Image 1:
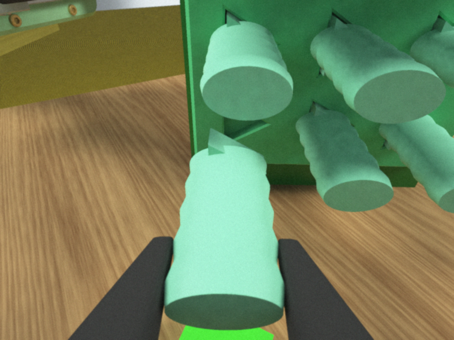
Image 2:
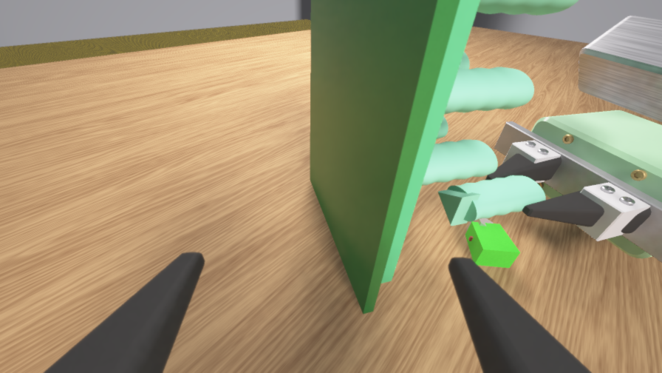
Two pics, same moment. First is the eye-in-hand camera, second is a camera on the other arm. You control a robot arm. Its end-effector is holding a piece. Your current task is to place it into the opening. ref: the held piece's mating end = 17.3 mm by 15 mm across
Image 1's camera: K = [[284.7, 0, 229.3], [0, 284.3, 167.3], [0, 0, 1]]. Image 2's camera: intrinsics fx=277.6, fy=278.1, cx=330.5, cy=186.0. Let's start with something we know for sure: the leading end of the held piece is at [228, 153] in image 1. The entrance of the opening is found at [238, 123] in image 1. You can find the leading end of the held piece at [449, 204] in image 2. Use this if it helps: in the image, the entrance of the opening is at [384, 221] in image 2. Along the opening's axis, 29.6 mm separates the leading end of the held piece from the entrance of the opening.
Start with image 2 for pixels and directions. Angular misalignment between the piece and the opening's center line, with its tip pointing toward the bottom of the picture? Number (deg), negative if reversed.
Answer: 0
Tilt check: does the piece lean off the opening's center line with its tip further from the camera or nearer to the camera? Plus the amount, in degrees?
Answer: 1° further
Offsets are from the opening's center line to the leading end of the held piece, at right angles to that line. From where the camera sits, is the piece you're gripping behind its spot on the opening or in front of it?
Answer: In front
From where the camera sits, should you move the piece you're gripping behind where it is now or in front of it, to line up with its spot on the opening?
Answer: Behind
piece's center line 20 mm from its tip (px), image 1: [227, 203]
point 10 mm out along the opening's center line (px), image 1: [239, 137]
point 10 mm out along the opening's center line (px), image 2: [404, 217]
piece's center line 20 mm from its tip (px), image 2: [486, 198]
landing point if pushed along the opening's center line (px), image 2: [390, 215]
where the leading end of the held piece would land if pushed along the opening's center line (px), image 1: [229, 107]
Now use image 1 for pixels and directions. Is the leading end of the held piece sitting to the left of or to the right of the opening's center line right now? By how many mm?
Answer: 3 mm left
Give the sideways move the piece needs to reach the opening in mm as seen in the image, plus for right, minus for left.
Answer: +3 mm
